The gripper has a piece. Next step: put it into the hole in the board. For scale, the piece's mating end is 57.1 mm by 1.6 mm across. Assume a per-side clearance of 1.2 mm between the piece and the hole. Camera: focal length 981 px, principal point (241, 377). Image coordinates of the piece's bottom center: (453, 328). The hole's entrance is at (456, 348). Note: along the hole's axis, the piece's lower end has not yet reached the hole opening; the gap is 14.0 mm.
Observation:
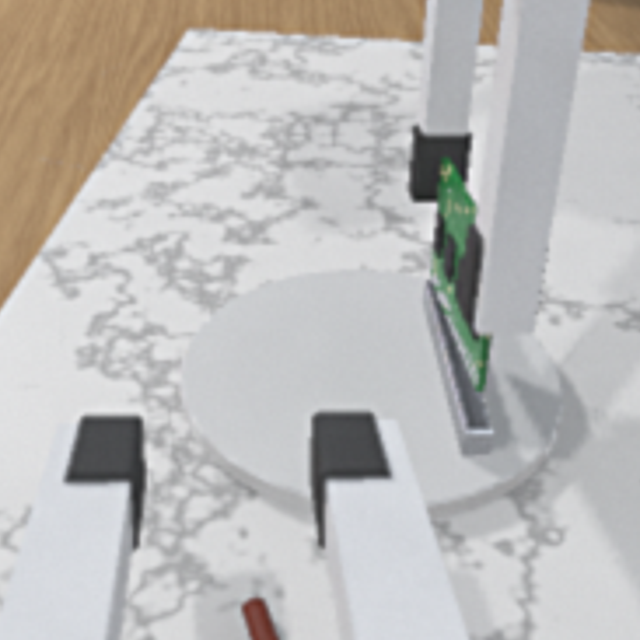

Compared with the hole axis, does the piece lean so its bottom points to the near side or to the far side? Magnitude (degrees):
9° to the near side

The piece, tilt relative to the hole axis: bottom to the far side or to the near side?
near side

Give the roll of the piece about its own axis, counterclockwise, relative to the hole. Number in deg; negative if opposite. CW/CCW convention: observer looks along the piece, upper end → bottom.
0

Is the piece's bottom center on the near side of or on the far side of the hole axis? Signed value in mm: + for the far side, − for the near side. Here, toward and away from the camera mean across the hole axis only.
-11.9

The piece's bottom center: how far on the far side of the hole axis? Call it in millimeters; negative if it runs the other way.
-11.9
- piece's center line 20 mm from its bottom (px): (463, 246)
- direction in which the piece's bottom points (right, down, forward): [0.00, 0.87, 0.50]
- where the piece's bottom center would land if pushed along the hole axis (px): (446, 376)
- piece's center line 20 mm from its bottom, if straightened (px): (465, 252)
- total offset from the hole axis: 12.0 mm
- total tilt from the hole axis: 9°
